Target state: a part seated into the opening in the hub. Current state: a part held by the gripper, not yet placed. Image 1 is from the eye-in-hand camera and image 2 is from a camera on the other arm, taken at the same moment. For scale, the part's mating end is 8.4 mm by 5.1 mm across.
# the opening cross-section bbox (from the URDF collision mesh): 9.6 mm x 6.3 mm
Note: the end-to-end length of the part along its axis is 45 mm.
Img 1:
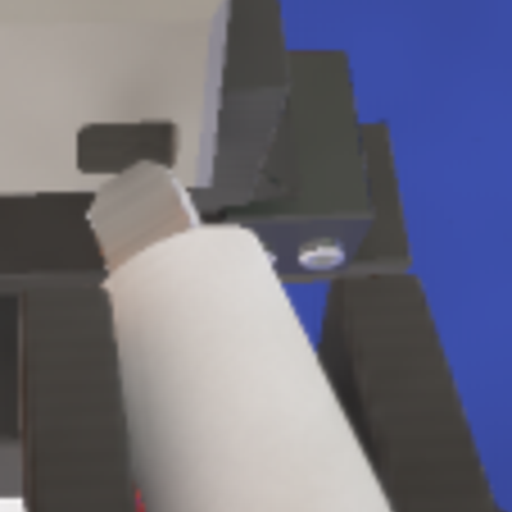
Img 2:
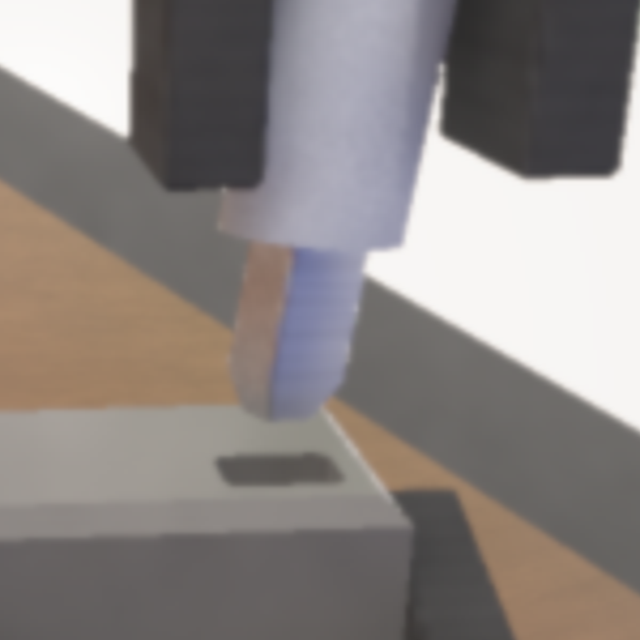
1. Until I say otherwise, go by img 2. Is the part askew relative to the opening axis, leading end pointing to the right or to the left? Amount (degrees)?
Left, 7.4°
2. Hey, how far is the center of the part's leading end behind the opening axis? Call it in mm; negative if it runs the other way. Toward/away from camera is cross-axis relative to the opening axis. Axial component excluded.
-0.1
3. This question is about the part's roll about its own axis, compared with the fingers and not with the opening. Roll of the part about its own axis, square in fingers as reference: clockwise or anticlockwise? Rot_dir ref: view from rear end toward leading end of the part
Anticlockwise
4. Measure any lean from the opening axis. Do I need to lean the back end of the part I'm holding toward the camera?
Yes.
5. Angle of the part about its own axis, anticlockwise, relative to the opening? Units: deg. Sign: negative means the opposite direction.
30.8
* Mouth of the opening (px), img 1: (127, 148)
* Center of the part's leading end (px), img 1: (129, 183)
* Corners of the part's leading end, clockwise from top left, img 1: (97, 187), (145, 157), (161, 178), (113, 207)
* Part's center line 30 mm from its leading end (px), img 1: (229, 428)
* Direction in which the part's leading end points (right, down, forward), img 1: [-0.20, -0.58, 0.79]
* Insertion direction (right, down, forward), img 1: [-0.05, -0.64, 0.76]
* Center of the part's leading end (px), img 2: (277, 414)
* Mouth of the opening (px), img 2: (278, 469)
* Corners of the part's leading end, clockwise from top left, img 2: (239, 409), (286, 406), (314, 418), (267, 422)
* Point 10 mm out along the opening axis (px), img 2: (285, 350)
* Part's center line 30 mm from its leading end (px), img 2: (353, 24)
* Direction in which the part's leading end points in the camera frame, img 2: [-0.12, 0.96, 0.27]
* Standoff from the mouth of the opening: 4.7 mm
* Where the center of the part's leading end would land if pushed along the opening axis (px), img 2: (274, 469)
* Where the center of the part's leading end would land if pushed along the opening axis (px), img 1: (124, 148)
